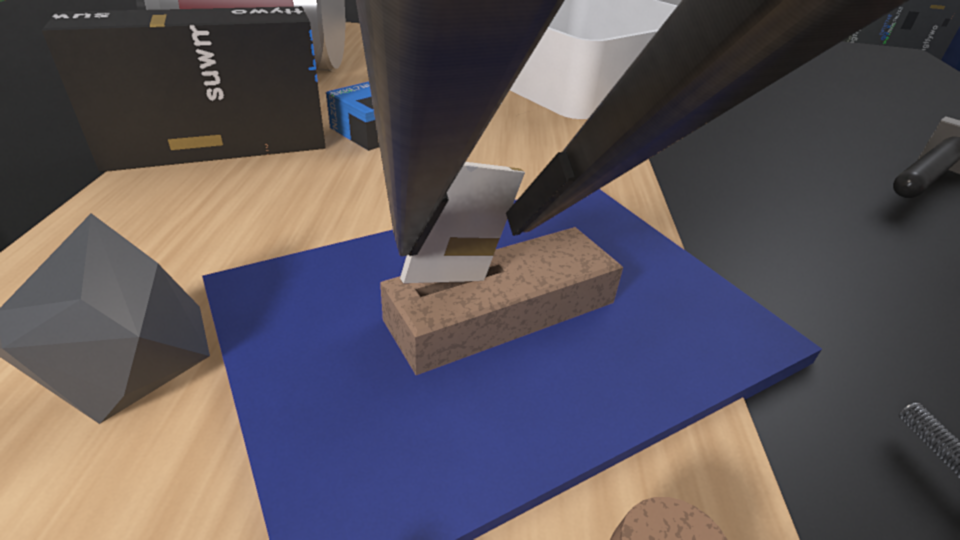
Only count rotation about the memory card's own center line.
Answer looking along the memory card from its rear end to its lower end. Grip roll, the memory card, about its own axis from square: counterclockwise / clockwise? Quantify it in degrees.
Counterclockwise, 6.8°
